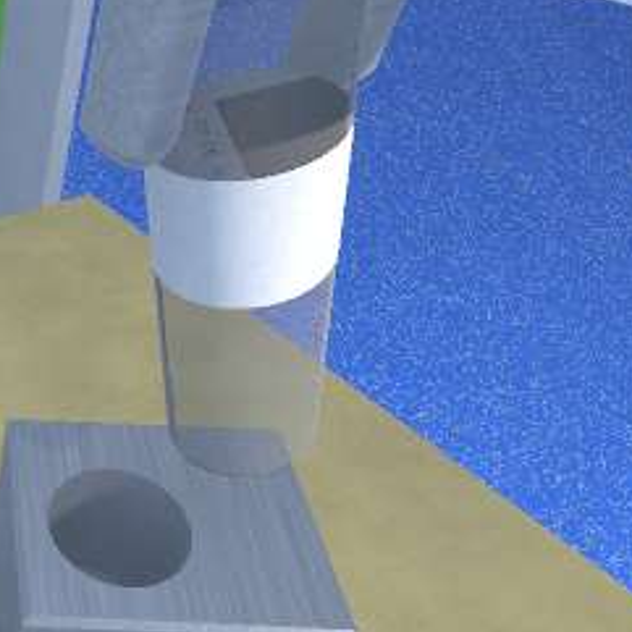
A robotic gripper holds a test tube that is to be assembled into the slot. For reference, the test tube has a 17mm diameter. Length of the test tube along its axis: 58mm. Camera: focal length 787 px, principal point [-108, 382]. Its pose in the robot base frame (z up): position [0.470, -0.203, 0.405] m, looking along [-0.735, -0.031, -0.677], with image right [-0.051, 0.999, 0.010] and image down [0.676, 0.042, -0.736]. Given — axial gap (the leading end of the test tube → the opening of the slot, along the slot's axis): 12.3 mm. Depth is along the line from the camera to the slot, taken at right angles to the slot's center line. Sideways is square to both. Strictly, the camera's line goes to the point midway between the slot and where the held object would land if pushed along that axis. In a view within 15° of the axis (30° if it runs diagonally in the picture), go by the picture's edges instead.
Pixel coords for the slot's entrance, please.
[118, 524]
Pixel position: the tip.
[239, 426]
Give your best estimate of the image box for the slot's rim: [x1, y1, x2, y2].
[47, 468, 191, 587]
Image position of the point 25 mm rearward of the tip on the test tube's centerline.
[240, 278]
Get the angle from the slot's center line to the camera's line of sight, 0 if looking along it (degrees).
37
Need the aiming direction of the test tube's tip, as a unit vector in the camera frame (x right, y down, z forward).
[0.30, 0.65, 0.69]
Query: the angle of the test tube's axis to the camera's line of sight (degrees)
38
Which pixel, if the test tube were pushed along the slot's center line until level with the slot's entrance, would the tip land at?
[211, 485]
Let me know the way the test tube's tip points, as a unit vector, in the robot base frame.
[-0.08, 0.31, -0.95]
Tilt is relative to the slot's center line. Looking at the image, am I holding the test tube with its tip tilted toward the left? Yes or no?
No
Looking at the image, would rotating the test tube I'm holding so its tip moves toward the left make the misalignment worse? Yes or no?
No
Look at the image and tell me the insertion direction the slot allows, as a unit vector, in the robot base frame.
[-0.05, 0.01, -1.00]
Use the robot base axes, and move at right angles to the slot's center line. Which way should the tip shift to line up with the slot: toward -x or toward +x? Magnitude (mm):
7.1 mm +x
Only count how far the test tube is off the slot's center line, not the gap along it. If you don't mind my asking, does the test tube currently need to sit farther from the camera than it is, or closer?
closer
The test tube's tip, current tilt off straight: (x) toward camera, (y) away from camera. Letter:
y
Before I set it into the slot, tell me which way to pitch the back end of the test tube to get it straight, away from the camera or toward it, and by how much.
Away from the camera by 10°
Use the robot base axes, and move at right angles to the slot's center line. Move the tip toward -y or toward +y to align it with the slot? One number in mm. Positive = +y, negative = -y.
-13.6
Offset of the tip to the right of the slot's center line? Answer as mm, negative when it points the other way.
8.8
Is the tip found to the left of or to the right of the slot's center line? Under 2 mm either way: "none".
right
